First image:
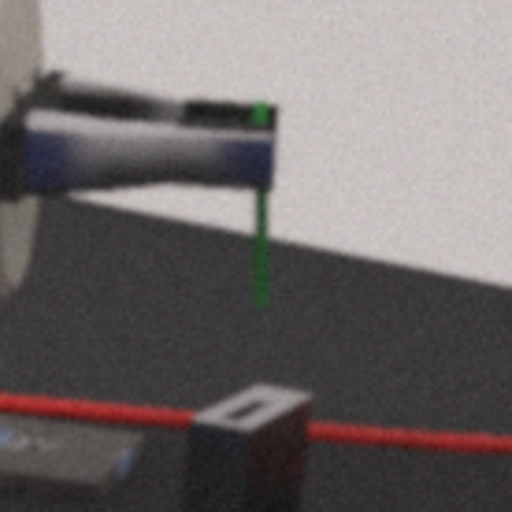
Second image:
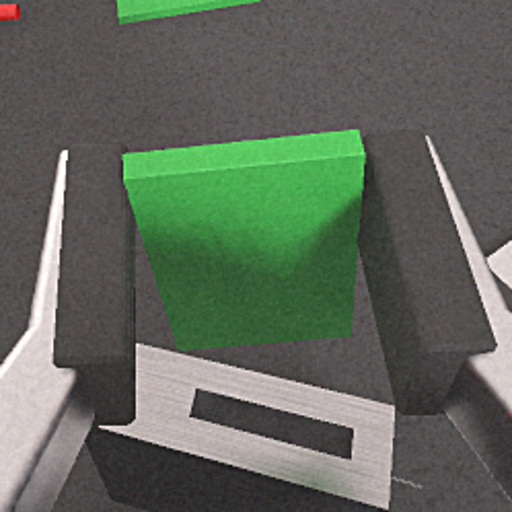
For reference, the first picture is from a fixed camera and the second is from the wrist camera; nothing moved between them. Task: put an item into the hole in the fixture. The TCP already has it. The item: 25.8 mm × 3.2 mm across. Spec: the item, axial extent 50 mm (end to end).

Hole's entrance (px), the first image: [246, 410]
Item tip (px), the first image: [261, 300]
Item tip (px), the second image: [262, 333]
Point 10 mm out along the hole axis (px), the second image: [267, 396]
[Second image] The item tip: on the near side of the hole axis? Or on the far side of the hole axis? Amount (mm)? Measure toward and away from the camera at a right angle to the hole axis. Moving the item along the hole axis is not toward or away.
Far side, 0.9 mm
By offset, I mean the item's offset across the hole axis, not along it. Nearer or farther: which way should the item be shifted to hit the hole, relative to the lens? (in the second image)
Nearer
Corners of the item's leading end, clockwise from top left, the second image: [177, 329], [346, 315], [351, 337], [178, 351]
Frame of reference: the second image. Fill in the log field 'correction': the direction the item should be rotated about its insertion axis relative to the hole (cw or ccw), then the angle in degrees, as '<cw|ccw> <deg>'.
cw 18
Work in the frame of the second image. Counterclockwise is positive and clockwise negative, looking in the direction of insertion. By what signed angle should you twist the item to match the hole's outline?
-18°
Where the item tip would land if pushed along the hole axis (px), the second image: [271, 417]
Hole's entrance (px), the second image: [270, 422]
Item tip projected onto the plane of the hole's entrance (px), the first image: [250, 411]
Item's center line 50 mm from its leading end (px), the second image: [240, 154]
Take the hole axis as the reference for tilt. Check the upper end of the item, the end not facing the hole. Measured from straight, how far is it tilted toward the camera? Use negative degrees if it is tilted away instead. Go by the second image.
6°
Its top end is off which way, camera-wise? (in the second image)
Toward the camera.
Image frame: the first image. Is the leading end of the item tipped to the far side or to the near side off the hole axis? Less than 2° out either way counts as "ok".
ok
